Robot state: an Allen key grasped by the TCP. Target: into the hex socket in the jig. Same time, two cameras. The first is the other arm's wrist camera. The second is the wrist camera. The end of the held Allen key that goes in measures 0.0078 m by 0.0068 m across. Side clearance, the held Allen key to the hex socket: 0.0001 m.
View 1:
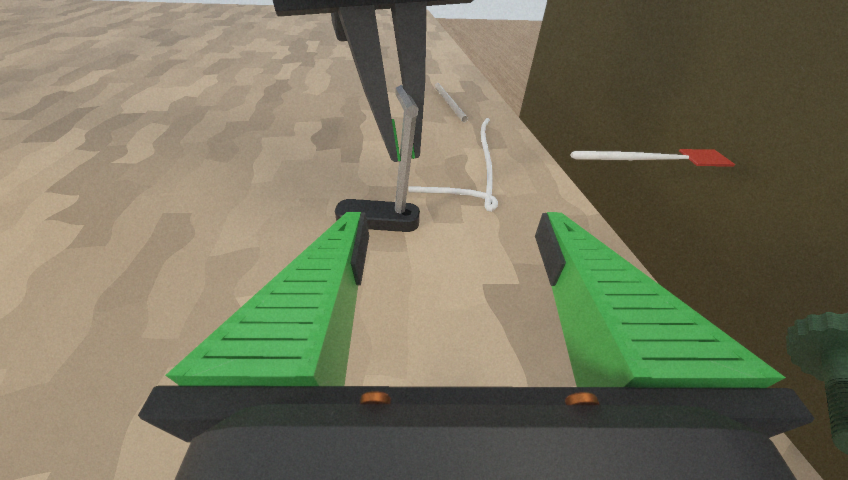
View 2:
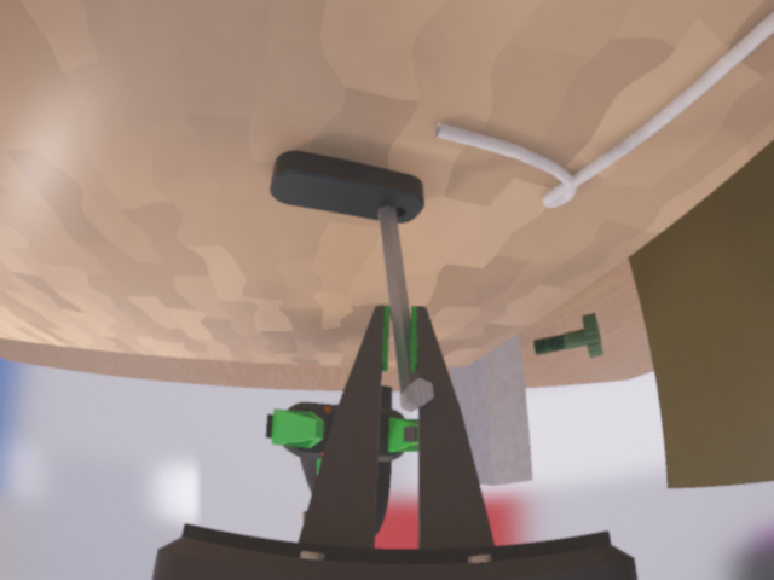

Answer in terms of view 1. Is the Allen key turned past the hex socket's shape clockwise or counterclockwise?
counterclockwise

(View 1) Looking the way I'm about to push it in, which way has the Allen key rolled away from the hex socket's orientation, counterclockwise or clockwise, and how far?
Counterclockwise, 19°.

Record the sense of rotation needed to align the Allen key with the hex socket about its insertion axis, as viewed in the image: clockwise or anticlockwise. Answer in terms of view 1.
clockwise

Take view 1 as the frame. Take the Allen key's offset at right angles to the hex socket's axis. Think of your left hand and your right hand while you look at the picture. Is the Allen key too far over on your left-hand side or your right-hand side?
It's too far over on the left-hand side.

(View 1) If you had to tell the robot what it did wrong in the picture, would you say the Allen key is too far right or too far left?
I'd say it's too far left.

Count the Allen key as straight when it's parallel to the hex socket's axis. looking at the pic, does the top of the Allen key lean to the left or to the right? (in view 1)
right

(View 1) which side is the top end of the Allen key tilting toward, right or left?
right

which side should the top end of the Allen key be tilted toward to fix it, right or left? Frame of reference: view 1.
left

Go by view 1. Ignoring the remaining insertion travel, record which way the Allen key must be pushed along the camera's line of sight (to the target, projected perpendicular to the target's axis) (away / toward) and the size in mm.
Toward, 1.4 mm

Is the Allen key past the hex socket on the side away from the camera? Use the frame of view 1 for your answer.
Yes
